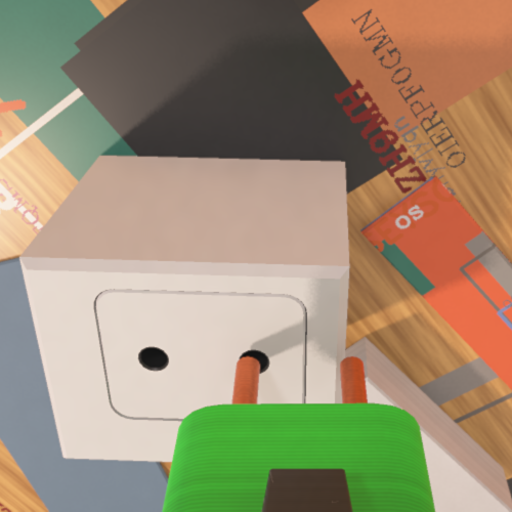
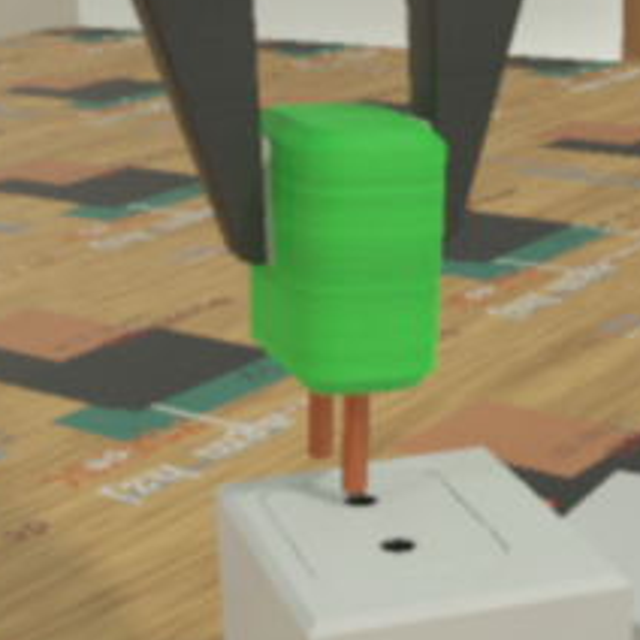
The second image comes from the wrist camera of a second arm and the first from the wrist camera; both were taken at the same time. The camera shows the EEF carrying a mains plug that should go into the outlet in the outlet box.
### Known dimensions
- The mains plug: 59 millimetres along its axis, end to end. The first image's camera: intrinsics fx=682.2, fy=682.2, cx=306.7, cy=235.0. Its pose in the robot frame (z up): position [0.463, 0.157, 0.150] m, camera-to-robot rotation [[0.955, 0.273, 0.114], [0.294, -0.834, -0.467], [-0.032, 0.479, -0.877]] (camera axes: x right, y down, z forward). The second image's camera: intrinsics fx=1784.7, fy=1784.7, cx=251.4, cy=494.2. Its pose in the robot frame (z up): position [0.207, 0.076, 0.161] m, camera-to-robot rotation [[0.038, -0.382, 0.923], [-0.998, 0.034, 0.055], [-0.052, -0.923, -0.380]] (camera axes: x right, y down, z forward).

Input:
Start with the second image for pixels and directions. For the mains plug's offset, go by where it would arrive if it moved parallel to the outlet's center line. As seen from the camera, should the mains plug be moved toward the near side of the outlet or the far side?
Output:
near
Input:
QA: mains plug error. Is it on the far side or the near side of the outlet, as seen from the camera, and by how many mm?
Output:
Far side, 17.0 mm
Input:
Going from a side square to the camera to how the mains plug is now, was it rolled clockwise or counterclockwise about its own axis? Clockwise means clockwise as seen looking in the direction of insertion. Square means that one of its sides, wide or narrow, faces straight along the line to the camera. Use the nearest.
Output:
counterclockwise
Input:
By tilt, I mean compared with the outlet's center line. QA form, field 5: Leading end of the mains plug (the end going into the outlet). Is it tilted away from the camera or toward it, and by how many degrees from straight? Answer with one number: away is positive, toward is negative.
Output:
-3°
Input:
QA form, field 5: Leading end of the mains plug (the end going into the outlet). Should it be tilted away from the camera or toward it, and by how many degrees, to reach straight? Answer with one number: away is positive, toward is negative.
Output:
3°
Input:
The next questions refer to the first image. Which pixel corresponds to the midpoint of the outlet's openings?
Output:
(203, 360)
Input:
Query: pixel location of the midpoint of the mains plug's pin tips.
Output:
(299, 363)
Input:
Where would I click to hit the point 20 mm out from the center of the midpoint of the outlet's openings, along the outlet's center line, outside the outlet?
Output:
(183, 439)
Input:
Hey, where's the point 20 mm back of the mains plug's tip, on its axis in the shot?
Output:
(299, 451)
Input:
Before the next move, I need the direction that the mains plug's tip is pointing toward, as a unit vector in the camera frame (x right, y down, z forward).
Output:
[-0.01, -0.54, 0.84]
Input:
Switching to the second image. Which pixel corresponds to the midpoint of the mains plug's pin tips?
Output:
(336, 473)
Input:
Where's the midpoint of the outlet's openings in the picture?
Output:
(378, 522)
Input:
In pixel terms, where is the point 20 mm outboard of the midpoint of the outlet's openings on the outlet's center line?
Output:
(375, 403)
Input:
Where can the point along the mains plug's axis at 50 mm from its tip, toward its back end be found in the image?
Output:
(343, 171)
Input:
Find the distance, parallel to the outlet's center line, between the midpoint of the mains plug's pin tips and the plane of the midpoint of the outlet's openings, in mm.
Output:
1.8 mm
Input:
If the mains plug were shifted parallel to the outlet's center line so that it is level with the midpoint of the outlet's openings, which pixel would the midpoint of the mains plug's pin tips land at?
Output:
(336, 483)
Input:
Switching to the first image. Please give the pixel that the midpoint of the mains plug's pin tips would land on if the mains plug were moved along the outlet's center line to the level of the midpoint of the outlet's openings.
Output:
(300, 357)
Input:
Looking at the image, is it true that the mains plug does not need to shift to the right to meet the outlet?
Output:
Yes
